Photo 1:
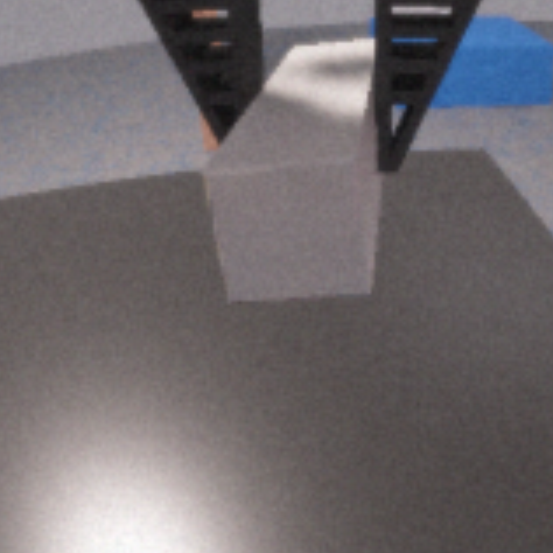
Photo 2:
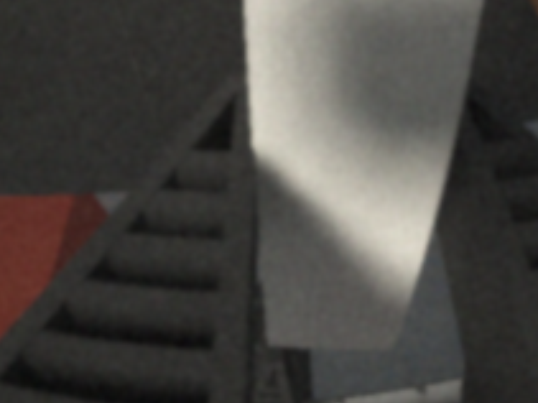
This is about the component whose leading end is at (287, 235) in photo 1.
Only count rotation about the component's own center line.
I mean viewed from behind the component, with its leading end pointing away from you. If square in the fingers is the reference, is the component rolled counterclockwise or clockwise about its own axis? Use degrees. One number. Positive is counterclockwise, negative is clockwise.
-6

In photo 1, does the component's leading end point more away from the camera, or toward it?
toward

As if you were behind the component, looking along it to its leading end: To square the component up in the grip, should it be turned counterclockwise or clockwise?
counterclockwise

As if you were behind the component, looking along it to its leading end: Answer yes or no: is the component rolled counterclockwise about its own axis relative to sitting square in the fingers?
no
